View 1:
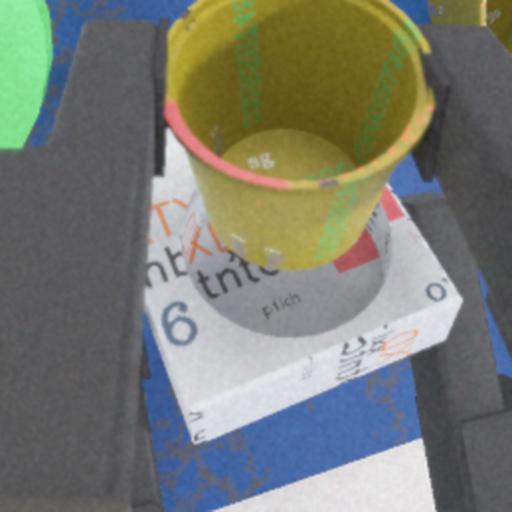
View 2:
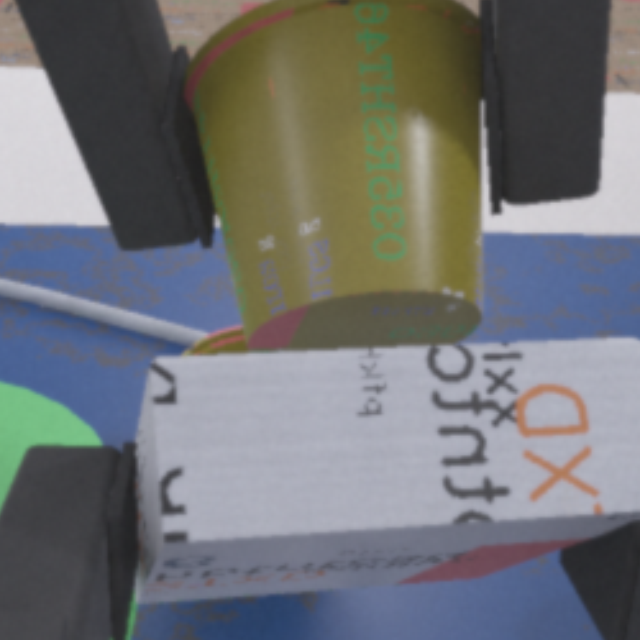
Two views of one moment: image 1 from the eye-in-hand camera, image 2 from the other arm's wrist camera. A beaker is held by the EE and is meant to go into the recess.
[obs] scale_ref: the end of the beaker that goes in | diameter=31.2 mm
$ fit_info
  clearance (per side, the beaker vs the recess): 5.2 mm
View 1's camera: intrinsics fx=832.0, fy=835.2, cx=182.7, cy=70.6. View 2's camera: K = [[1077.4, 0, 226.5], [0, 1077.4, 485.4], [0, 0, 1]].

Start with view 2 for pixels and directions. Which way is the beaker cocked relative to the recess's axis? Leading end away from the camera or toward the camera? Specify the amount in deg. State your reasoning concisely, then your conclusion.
Leading end at [363, 335]
30 mm back along its center line: [340, 130]
If it were straight, that would be at [338, 130]
The difference has a component of 0.1 px toward the camera
At about 3.65 px/mm, that's 0.1 / 3.65 = 0.0 mm
Its tail end leans asin(0.0 / 30) = 0° that way
Answer: 0°
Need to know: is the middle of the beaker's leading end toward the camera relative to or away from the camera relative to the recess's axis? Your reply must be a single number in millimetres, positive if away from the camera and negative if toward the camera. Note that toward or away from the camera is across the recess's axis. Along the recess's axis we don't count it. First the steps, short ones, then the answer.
View 2: leading end at [363, 335], recess at [369, 407]
View 1: leading end at [286, 195], recess at [285, 235]
Let g be the gap along the axis, d the offset away from view 2's camera, and s the offset to the right in view 2
s ≈ 0.3 mm
In view 2 it looks 9.7 mm out along the axis: 0.97 g - 0.26 d = 9.7
In view 1 it looks 7.5 mm out along the axis: 0.48 g + 0.86 d + 0.17 s = 7.5
Solving: g = 10.7 mm, d = 2.7 mm
Answer: 2.7
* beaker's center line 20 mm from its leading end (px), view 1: [289, 133]
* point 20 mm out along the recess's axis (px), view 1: [288, 180]
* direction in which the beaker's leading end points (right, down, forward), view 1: [0.06, 0.64, 0.77]
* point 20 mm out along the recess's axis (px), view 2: [352, 262]
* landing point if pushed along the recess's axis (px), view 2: [372, 412]
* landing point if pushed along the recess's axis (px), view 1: [284, 223]
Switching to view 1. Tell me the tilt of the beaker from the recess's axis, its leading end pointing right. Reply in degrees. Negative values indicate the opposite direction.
0
